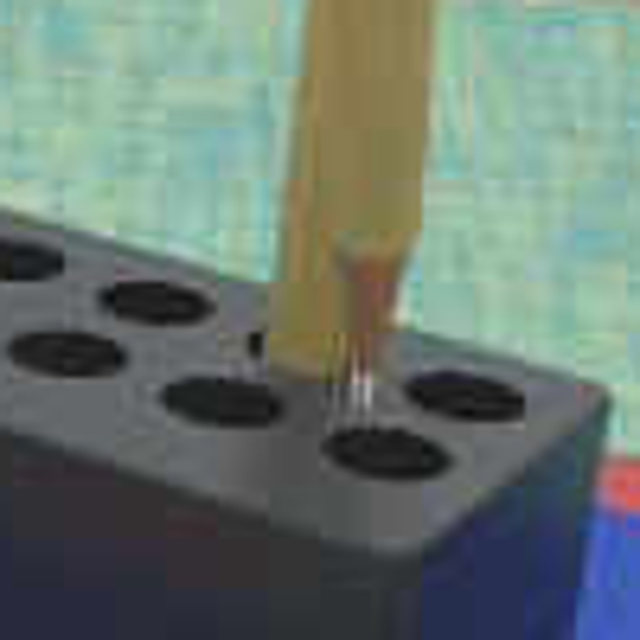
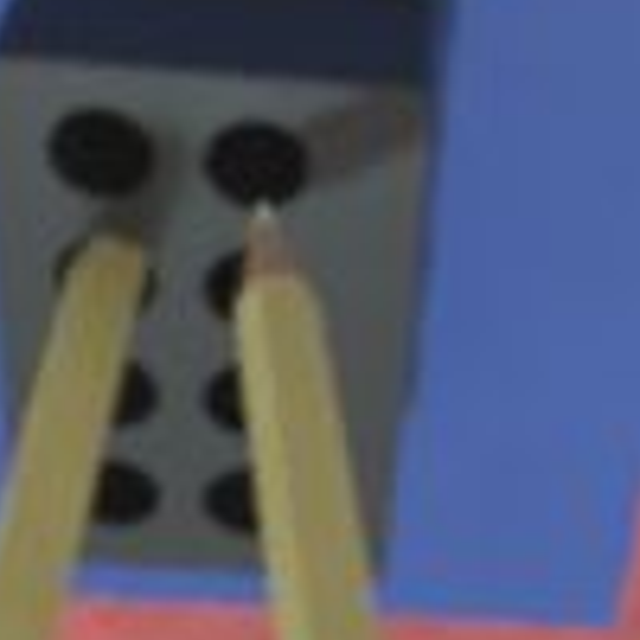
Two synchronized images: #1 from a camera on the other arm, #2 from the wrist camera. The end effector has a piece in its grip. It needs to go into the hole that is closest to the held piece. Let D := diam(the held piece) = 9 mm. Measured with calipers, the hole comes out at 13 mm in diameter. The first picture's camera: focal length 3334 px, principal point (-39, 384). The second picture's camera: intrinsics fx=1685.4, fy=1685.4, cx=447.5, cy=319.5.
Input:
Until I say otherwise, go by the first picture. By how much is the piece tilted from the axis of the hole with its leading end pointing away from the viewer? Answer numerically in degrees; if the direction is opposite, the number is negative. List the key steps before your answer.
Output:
If it were straight, the piece would be seen about 67° from end-on
It's seen about 58° from end-on
Its back end leans 67 - 58 = 9° toward the viewer, so its leading end points away from the viewer
Answer: +9
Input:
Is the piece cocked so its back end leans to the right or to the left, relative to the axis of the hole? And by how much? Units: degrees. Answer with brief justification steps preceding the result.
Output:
Leading end at (361, 409)
30 mm back along its center line: (379, 137)
If it were straight, that would be at (401, 119)
The difference has a component of 19.6 px to the left
At about 10.76 px/mm, that's 19.6 / 10.76 = 1.8 mm
Its back end leans asin(1.8 / 30) = 3° that way, so its leading end points to the right
Answer: Left, 3°
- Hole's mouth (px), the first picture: (387, 453)
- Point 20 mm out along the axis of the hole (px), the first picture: (414, 264)
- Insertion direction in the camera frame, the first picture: [-0.08, 0.91, 0.40]
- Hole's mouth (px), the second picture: (257, 166)
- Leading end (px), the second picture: (261, 206)
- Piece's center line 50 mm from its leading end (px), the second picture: (307, 499)
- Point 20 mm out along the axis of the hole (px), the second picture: (240, 264)
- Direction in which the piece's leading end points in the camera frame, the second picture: [-0.17, -0.61, 0.78]
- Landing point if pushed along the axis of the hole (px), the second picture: (264, 187)
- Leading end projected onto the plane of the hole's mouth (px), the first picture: (356, 448)
